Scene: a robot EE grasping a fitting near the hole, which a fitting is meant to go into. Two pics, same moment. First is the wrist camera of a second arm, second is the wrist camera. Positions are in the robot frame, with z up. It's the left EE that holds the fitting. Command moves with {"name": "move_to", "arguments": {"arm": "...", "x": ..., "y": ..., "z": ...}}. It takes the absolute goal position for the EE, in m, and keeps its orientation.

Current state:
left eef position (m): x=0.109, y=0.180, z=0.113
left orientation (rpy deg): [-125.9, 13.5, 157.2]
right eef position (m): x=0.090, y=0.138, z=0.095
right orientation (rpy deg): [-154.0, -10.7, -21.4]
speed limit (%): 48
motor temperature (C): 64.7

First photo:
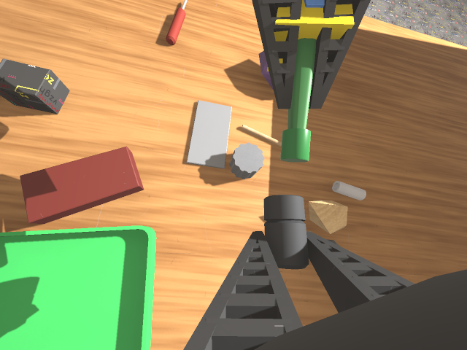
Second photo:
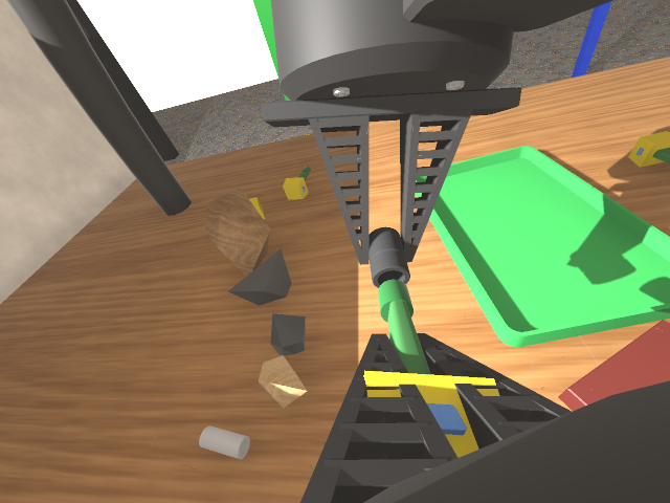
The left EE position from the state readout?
x=0.109, y=0.180, z=0.113
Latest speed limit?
48%
